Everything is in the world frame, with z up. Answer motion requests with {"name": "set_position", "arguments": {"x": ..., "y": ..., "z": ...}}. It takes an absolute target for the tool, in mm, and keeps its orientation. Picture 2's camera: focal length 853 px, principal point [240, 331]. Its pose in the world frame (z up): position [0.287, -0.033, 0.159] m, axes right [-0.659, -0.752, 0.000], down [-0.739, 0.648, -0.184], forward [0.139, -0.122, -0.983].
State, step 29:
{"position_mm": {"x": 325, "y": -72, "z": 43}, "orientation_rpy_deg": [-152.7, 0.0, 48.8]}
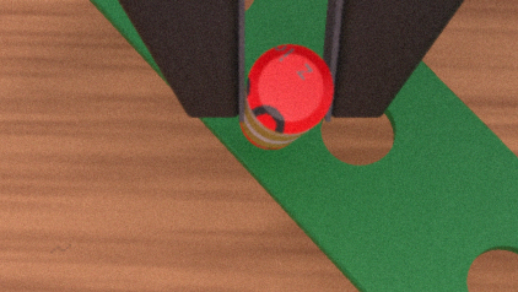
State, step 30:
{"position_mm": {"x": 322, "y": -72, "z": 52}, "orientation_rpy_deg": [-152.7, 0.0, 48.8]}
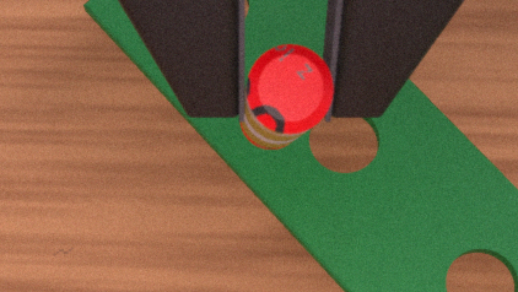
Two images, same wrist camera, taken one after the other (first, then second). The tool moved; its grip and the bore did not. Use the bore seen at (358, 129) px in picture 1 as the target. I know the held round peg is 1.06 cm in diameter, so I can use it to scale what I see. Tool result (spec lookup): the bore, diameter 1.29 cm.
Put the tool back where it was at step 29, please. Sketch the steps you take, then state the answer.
Now at {"x": 322, "y": -72, "z": 52}
Move by {"x": 3, "y": 0, "z": -9}
x: 322 + 3 = 325
y: -72 + 0 = -72
z: 52 - 9 = 43
Answer: {"name": "set_position", "arguments": {"x": 325, "y": -72, "z": 43}}
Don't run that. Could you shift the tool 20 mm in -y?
{"name": "set_position", "arguments": {"x": 322, "y": -92, "z": 52}}
